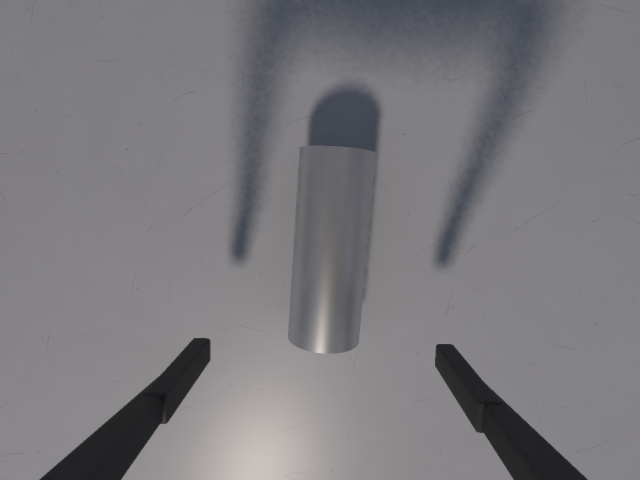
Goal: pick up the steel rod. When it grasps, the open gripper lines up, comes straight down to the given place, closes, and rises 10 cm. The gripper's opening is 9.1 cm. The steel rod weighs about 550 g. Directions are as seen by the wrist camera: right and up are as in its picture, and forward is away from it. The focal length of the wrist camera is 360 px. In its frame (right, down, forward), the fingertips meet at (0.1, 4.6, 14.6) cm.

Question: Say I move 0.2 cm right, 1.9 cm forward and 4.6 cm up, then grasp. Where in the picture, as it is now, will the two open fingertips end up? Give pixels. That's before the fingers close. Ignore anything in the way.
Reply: (227, 238) and (425, 242)

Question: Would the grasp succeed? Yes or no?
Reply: Yes
